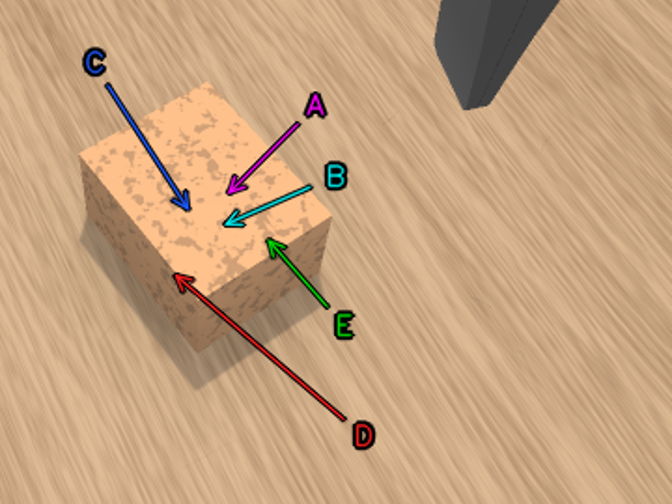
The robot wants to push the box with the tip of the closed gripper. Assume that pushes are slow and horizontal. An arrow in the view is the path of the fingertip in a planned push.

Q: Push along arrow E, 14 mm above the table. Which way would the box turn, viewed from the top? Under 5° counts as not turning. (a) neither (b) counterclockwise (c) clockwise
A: b
